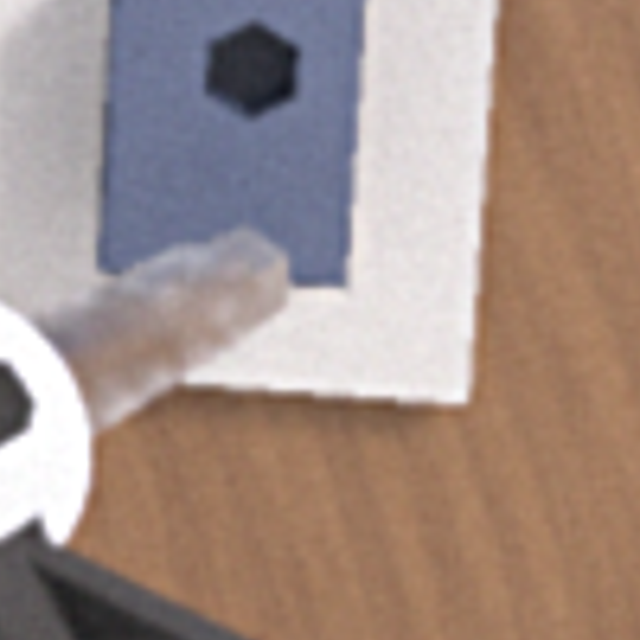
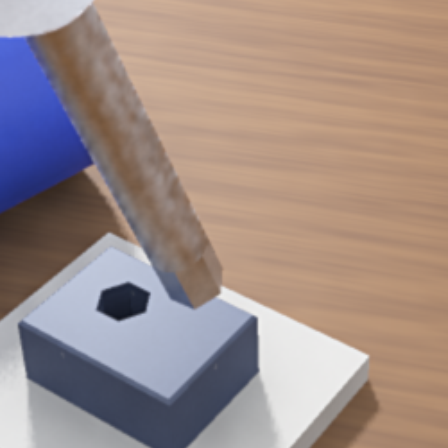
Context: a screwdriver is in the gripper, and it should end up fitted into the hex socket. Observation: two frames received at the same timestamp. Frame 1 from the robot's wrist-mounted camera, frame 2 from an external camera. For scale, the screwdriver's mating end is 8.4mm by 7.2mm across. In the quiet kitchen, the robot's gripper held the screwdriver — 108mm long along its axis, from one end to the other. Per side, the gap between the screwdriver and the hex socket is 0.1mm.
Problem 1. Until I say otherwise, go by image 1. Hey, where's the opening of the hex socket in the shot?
(252, 70)
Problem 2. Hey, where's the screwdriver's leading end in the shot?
(244, 275)
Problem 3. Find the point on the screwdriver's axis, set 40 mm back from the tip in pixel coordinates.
(71, 369)
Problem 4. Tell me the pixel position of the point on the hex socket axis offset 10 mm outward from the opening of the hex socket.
(260, 88)
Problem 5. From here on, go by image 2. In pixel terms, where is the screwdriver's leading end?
(197, 285)
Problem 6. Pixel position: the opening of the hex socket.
(123, 301)
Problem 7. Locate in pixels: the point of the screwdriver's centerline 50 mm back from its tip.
(72, 46)
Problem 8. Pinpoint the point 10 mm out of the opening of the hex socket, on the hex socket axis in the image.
(118, 250)
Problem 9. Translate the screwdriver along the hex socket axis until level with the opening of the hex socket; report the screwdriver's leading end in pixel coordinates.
(201, 343)
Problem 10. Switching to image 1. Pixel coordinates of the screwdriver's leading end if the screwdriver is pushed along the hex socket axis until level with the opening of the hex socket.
(235, 246)
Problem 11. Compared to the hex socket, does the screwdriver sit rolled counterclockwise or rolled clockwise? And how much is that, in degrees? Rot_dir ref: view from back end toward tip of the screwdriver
counterclockwise, 1°
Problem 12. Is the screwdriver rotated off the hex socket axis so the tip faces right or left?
right
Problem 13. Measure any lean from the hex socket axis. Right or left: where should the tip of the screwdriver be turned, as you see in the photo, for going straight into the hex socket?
left
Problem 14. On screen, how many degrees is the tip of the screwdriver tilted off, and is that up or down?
3°, down
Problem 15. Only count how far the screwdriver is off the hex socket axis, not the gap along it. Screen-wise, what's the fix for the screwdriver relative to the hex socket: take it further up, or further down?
Take it further up on the screen.
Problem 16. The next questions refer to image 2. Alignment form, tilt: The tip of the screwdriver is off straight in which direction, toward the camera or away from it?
The tip is off straight by 13° away from the camera.
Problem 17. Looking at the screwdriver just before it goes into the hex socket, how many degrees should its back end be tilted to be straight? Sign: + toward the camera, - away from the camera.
-13°
